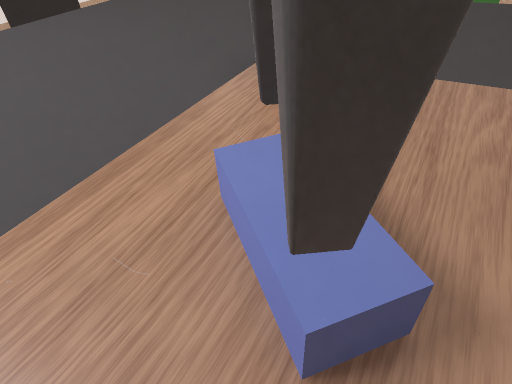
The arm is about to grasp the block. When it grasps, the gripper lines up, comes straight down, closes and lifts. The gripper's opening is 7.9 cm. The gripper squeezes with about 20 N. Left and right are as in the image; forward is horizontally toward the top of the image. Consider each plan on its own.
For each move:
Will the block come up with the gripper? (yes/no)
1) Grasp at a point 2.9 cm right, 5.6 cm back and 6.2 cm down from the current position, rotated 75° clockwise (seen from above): no
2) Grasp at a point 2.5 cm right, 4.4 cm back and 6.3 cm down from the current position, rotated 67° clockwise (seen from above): no
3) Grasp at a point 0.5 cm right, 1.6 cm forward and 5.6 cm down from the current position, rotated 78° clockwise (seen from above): yes
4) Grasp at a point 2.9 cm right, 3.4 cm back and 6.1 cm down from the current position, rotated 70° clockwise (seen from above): yes
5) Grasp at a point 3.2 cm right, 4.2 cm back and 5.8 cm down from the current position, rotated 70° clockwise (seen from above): no
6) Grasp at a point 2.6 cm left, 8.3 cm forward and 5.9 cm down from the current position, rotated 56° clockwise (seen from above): no
